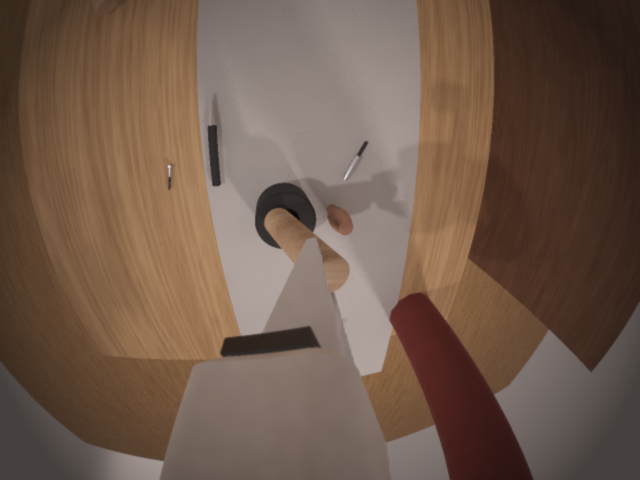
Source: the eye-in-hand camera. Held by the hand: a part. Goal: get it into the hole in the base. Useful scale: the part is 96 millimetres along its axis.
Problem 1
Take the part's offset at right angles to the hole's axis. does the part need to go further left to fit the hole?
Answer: no

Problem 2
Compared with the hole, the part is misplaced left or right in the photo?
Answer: Left

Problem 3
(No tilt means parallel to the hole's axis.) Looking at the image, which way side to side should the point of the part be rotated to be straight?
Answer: Right

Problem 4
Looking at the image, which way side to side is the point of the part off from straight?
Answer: Left

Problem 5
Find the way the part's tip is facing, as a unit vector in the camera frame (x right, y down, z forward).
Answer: [-0.45, -0.38, 0.80]

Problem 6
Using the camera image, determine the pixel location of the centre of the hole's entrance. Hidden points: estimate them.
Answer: [286, 221]

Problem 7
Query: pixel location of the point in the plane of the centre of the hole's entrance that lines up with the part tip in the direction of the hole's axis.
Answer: [277, 219]

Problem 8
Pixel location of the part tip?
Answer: [277, 221]

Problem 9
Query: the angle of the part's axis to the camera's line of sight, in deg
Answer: 27°

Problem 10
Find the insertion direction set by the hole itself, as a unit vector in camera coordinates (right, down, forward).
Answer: [-0.20, -0.43, 0.88]

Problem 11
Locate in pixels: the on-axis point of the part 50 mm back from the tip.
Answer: [299, 243]

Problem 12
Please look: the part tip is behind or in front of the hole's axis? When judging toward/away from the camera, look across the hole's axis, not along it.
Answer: in front

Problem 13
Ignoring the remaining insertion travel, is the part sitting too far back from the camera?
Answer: No.
